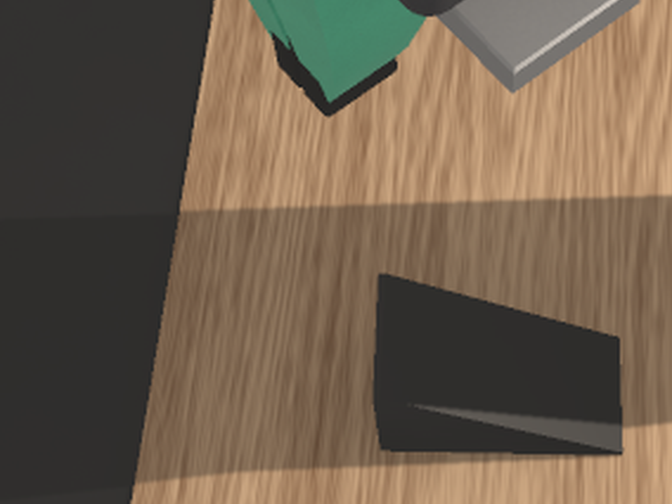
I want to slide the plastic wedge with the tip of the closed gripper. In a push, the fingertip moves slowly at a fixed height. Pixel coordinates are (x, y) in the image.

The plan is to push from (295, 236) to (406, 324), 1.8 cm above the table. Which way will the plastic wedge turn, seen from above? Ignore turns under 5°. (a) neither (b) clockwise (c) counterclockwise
a
